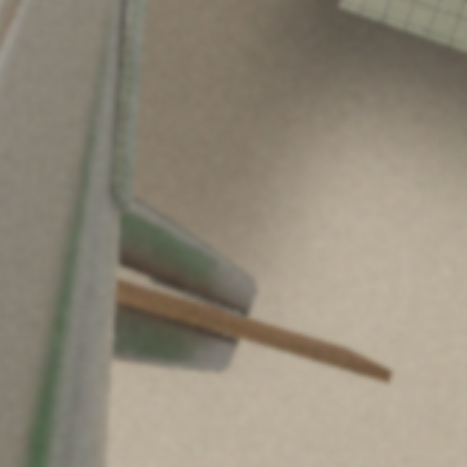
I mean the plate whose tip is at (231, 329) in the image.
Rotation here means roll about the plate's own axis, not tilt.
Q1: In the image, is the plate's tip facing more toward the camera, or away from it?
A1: Toward

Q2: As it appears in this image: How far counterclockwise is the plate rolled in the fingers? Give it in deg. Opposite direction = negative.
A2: +5

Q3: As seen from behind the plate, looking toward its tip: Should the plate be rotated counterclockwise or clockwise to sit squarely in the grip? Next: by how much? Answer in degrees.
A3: Counterclockwise, 5°
